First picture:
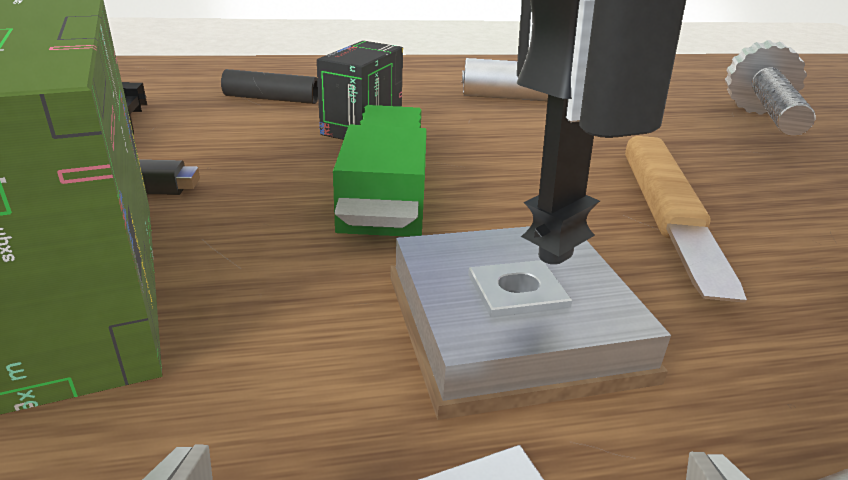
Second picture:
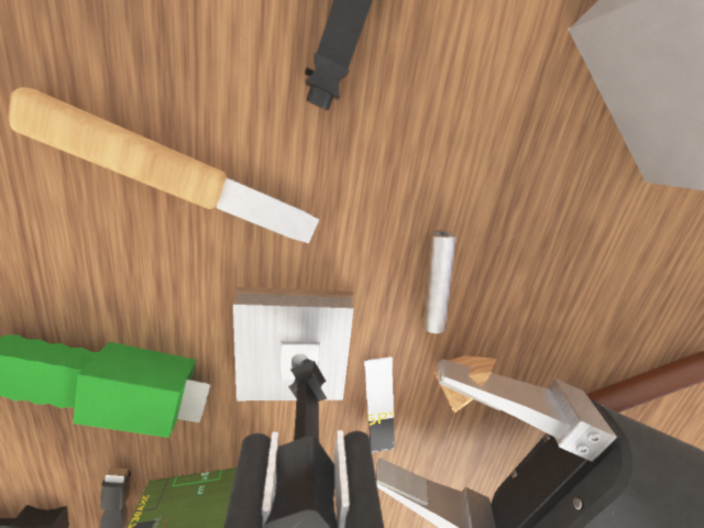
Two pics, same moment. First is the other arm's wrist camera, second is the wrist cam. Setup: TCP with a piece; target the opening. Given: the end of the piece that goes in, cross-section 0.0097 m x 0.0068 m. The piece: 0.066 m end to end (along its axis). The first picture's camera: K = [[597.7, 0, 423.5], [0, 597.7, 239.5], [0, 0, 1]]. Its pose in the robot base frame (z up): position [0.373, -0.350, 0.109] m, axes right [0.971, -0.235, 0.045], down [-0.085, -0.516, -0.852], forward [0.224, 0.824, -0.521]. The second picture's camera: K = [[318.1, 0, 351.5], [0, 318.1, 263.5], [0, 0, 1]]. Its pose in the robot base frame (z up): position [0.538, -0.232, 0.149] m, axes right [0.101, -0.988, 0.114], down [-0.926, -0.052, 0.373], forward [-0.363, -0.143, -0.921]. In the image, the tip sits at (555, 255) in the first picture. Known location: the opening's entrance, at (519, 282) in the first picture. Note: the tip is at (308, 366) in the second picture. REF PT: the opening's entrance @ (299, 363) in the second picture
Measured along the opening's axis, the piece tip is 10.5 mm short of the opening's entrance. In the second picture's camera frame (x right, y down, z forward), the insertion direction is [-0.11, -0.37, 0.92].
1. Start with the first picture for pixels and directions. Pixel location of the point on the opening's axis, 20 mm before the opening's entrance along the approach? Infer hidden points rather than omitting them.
(529, 216)

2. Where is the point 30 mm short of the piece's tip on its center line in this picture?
(568, 144)

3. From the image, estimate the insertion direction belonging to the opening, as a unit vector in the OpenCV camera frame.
[-0.05, 0.85, 0.52]

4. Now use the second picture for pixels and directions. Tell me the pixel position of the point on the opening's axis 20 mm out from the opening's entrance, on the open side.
(298, 392)

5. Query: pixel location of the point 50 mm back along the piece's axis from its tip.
(306, 477)

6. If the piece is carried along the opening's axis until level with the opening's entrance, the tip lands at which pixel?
(308, 351)

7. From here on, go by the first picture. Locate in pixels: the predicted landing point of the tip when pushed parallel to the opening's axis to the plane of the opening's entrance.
(549, 289)

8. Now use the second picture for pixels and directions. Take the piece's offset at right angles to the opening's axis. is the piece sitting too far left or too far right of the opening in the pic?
too far right

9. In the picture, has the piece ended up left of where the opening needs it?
No

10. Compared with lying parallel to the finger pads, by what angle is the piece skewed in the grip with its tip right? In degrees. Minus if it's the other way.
0

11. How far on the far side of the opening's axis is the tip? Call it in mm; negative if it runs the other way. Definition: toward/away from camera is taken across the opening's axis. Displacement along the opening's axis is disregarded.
-6.7

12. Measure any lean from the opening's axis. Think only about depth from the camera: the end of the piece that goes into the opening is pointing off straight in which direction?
Toward the camera

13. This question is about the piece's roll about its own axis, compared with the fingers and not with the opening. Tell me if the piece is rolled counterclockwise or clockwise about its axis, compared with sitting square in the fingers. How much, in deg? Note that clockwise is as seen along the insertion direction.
counterclockwise, 27 deg

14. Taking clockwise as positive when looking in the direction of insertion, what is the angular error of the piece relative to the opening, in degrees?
-27°

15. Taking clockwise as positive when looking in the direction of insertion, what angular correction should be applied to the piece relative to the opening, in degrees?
27°
